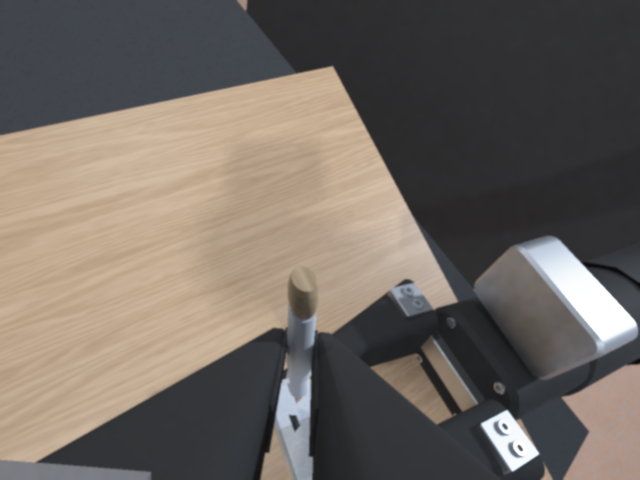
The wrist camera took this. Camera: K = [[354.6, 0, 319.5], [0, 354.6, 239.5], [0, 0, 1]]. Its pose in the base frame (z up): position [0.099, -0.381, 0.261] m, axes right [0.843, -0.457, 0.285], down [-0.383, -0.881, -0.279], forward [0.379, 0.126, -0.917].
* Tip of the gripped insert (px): [296, 394]
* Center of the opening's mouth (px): [294, 421]
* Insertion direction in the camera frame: [-0.09, 0.67, 0.73]
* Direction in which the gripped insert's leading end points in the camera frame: [-0.07, 0.70, 0.71]
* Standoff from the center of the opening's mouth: 1.09 cm
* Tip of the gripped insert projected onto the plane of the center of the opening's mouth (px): [295, 404]
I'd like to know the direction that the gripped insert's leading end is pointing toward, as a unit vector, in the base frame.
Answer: [-0.06, -0.50, -0.87]
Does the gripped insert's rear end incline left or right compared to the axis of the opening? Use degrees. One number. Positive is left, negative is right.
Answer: +1
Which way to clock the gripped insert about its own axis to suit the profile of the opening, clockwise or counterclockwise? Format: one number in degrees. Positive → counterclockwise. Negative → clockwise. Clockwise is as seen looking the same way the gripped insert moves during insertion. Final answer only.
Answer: +1
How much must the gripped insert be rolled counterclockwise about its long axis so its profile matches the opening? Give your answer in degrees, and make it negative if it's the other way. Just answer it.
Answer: +1
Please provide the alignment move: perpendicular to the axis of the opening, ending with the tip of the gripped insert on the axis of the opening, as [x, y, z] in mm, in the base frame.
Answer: [-3.2, -4.3, 2.4]
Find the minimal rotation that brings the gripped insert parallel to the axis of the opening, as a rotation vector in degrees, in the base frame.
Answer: [2, 0, 0]
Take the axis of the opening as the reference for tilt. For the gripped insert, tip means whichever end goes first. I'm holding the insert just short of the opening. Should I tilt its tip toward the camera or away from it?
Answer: Away from the camera.
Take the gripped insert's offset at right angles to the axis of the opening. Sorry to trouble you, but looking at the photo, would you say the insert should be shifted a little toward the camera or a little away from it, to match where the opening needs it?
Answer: toward
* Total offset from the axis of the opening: 0.58 cm
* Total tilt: 2°
